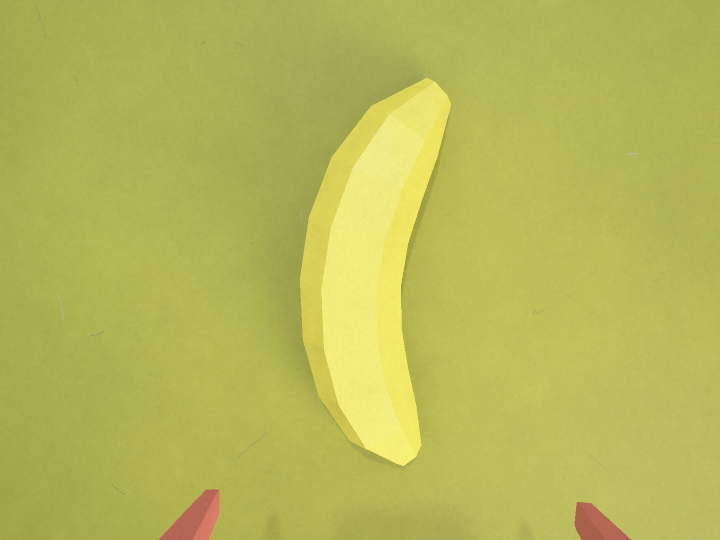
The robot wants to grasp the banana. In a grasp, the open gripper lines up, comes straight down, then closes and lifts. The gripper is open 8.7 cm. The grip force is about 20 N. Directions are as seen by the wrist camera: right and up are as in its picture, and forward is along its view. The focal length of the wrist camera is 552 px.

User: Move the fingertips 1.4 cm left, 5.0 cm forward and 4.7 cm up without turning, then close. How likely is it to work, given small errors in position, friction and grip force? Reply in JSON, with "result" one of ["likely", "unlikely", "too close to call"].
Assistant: {"result": "too close to call"}
